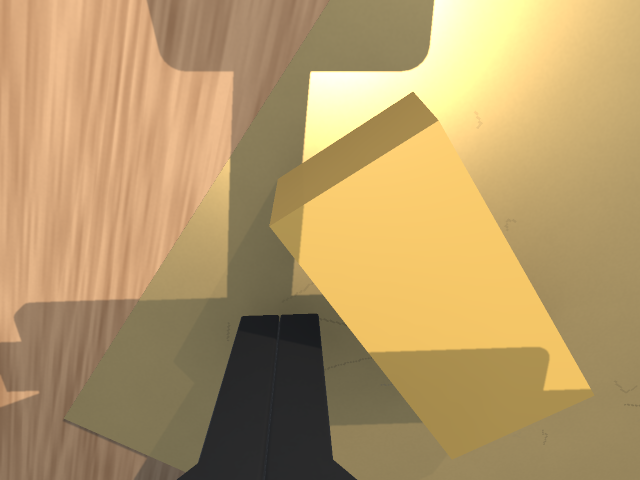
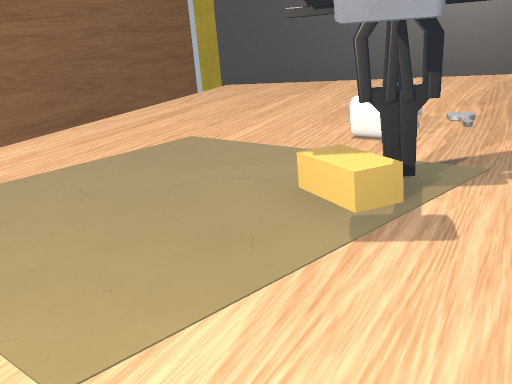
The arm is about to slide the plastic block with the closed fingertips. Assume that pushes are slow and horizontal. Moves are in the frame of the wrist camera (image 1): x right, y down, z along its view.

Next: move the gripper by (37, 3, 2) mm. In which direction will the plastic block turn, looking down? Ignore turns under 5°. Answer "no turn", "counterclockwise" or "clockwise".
counterclockwise
